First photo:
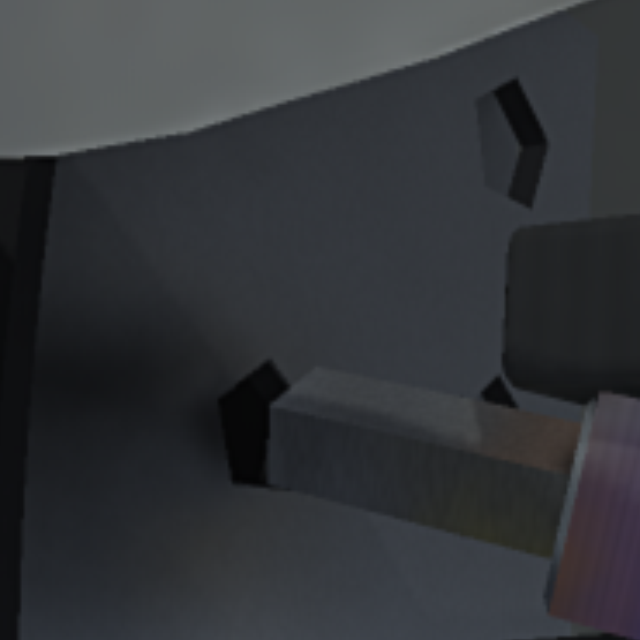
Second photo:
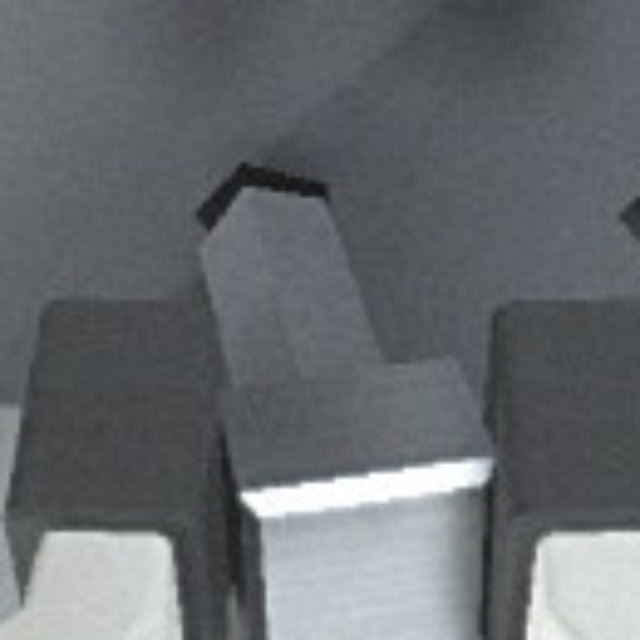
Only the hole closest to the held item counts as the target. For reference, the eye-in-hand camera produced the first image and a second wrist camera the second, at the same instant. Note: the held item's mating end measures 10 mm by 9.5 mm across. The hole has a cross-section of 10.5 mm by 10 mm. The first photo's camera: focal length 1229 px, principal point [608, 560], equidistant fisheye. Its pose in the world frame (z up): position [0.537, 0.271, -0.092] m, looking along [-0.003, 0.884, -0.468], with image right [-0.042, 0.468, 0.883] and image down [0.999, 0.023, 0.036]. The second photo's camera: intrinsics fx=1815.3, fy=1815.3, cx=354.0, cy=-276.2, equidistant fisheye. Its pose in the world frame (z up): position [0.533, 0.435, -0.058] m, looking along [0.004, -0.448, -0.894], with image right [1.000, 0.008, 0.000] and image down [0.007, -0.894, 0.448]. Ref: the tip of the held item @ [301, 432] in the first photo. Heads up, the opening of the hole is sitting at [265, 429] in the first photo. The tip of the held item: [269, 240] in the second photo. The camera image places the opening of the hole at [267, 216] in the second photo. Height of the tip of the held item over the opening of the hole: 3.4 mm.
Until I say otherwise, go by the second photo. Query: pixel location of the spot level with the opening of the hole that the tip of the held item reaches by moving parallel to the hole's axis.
[270, 210]
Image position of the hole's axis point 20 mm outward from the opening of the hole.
[256, 411]
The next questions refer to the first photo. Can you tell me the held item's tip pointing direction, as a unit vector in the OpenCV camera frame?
[-0.92, -0.24, 0.31]
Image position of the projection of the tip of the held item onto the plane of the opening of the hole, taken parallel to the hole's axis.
[270, 433]
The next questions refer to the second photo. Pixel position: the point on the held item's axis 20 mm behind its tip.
[319, 404]
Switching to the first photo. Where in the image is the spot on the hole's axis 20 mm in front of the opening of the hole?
[472, 421]
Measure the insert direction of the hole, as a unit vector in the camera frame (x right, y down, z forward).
[-0.88, -0.04, 0.47]
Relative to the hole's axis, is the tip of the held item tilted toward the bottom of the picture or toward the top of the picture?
up
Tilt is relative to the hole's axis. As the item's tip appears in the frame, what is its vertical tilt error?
Tip tilted up
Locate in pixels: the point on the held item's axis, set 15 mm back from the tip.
[469, 472]
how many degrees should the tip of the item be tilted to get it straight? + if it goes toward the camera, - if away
-8°
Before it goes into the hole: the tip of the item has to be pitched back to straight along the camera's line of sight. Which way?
Away from the lens
